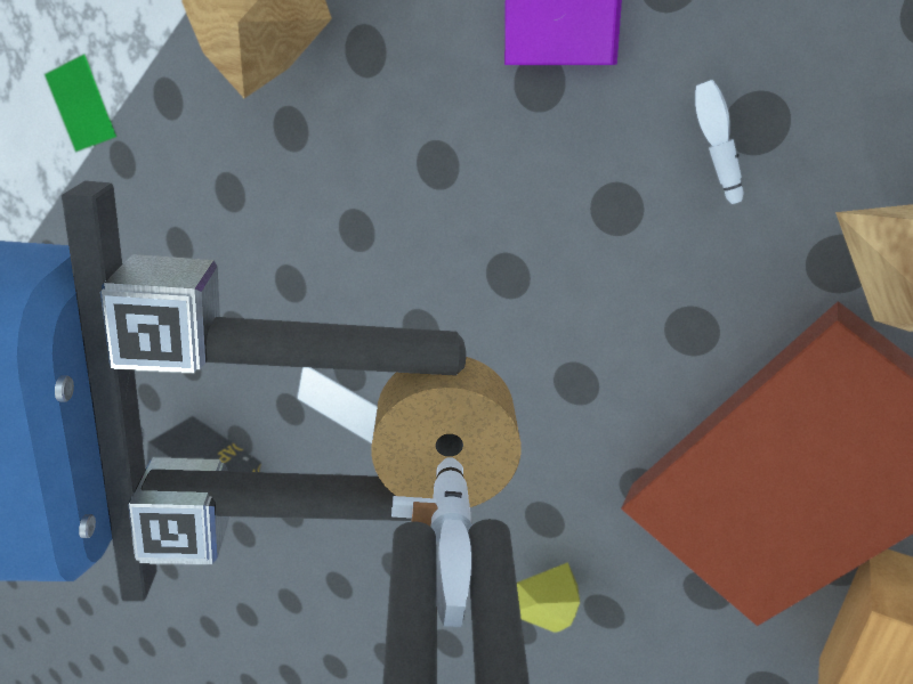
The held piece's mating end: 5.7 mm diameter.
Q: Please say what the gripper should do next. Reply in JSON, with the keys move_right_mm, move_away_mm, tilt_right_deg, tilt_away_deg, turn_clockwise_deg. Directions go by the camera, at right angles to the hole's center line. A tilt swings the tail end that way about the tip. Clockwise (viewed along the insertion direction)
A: {"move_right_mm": 0.0, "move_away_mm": 0.0, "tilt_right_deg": 0, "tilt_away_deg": 0, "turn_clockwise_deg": 0}
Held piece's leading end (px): [449, 463]
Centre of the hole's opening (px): [449, 445]
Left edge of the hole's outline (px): [435, 445]
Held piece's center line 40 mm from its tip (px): [454, 612]
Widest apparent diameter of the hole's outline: 28 px
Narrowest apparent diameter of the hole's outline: 23 px
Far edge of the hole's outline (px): [449, 456]
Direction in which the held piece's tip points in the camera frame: [-0.03, -0.45, 0.89]
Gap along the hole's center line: 6.9 mm
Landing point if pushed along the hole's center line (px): [449, 445]
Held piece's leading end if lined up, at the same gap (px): [449, 463]
